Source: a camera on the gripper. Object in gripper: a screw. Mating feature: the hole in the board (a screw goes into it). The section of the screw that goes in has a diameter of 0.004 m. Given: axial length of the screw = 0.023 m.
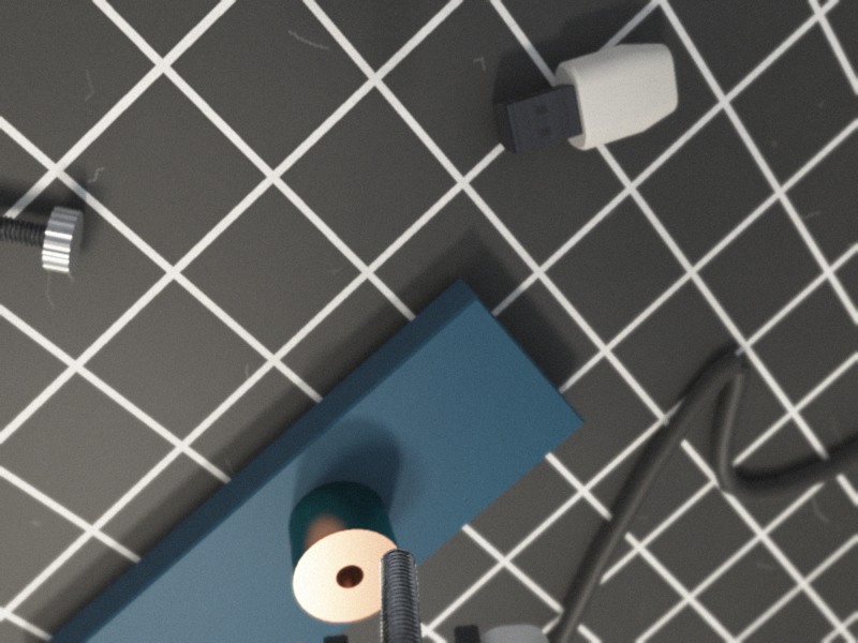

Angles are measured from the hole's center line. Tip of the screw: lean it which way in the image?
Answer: Left
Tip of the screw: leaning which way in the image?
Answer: Right
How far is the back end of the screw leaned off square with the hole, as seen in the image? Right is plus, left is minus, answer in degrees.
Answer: -9°
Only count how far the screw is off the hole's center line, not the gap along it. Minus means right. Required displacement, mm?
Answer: 6.4 mm
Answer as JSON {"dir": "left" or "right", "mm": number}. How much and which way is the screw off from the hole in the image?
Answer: {"dir": "right", "mm": 6.4}
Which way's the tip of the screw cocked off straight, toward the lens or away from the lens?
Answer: Away
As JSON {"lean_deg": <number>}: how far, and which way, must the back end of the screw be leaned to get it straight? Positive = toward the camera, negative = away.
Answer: {"lean_deg": -5}
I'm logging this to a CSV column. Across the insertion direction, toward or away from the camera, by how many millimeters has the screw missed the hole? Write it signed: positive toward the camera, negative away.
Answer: 25.1
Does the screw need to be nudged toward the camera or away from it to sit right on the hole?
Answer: Away from it
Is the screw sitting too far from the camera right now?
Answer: No
